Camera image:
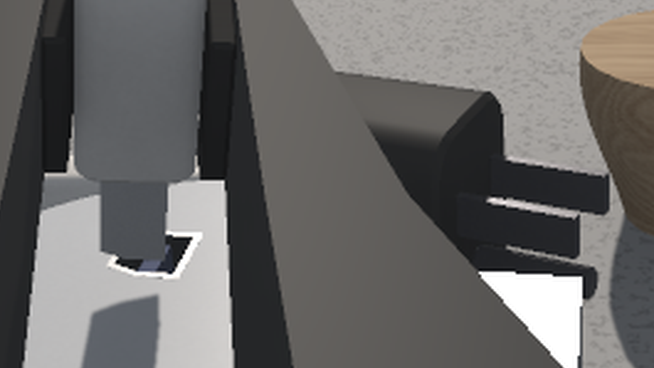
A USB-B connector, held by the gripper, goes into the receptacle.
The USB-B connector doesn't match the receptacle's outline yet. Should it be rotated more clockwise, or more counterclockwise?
It should be rotated more clockwise.
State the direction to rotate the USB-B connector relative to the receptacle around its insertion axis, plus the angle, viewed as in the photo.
clockwise, 18°
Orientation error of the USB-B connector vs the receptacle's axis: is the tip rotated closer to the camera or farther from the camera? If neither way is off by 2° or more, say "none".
Farther
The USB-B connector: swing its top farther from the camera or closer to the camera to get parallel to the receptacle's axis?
Farther
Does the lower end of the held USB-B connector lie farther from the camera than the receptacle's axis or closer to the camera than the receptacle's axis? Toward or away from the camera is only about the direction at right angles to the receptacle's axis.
Closer
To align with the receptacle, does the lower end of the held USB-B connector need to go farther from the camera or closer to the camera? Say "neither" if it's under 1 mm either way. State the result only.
Farther
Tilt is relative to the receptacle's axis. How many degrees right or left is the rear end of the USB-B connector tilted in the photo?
8° right.
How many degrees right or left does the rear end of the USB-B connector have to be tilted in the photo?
8° left.
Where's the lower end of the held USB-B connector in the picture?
(132, 237)
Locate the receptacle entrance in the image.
(153, 253)
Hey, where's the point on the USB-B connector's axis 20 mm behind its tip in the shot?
(137, 90)
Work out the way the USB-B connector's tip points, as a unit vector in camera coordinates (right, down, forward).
[-0.02, 0.85, 0.53]
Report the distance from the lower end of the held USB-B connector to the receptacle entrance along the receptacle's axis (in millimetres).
5.5
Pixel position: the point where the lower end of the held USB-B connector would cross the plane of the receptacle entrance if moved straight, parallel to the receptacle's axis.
(138, 279)
